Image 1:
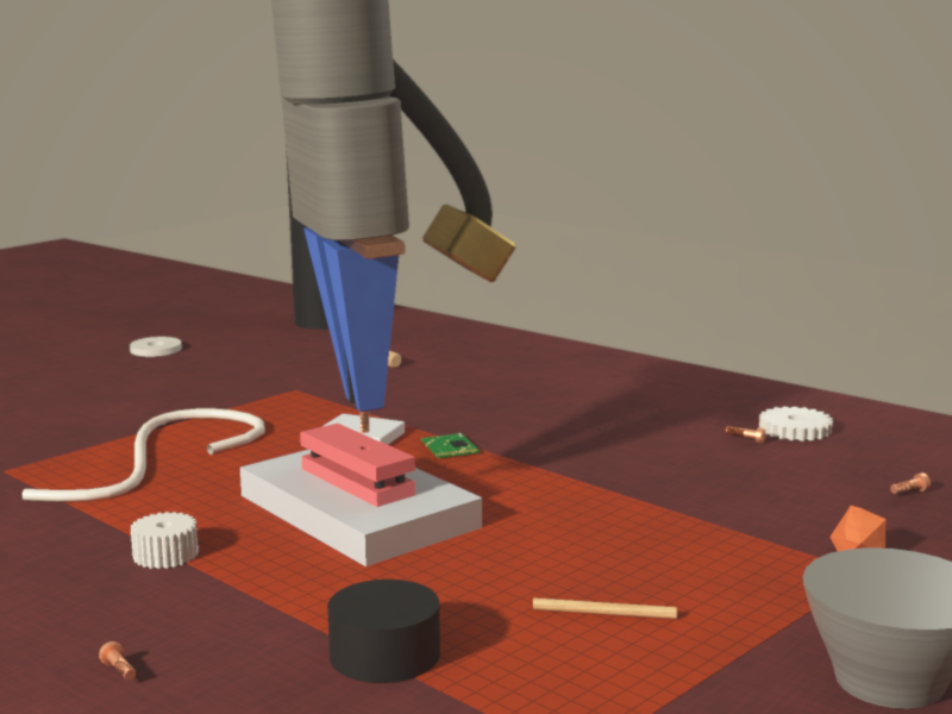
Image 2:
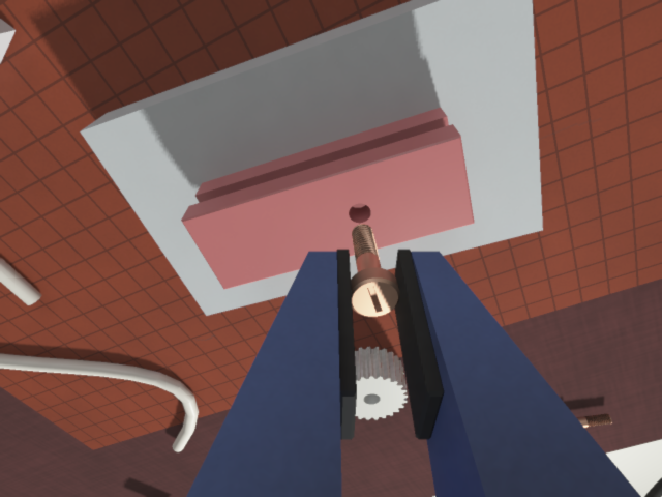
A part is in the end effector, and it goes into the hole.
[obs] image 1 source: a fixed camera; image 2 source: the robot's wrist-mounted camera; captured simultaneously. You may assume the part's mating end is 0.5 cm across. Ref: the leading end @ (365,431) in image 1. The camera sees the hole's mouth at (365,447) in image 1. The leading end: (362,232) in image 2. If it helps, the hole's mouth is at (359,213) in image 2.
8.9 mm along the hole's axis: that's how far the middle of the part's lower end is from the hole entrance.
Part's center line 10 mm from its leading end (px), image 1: (364,413)
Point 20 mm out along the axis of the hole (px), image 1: (364,410)
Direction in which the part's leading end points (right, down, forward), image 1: [-0.01, 0.95, 0.31]
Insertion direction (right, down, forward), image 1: [0.01, 0.96, 0.27]
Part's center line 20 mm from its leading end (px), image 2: (373,289)
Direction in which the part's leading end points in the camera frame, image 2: [-0.04, -0.57, 0.82]
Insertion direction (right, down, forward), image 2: [0.00, -0.57, 0.82]
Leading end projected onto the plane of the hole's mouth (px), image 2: (359,212)
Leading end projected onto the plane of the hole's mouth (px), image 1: (365,447)
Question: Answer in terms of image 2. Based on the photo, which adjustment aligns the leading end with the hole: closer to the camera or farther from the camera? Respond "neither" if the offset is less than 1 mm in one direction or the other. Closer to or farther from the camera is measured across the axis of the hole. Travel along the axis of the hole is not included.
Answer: neither
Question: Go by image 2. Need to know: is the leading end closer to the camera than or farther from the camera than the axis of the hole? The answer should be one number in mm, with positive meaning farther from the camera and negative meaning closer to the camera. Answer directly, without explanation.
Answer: -0.2
